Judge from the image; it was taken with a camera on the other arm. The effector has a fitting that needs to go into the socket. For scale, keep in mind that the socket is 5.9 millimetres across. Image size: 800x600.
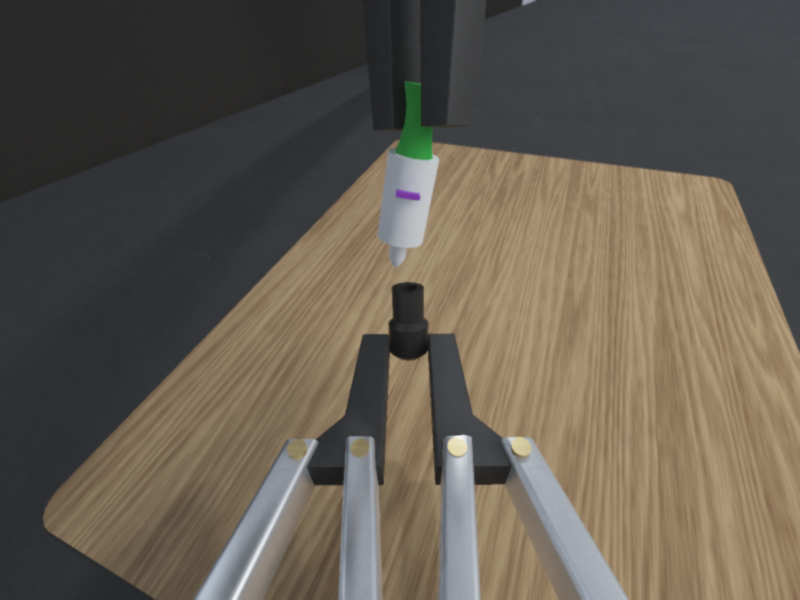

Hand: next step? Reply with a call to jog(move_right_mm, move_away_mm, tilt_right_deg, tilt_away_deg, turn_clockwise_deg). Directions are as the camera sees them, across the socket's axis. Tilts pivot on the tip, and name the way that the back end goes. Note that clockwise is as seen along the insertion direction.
jog(3.7, -3.6, -10, 11, 0)
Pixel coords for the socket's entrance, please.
(407, 287)
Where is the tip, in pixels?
(395, 265)
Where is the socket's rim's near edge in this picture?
(407, 290)
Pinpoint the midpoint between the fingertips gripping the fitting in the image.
(420, 128)
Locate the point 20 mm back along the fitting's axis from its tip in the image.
(405, 204)
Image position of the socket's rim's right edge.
(417, 287)
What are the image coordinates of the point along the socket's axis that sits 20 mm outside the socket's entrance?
(406, 224)
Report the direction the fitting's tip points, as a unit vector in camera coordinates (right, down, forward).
[-0.16, 0.83, 0.54]
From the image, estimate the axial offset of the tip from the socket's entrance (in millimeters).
6.3
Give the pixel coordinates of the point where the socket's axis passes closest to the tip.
(407, 268)
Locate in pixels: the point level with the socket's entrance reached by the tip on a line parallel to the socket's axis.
(396, 283)
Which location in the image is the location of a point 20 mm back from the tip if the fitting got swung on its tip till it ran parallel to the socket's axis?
(393, 200)
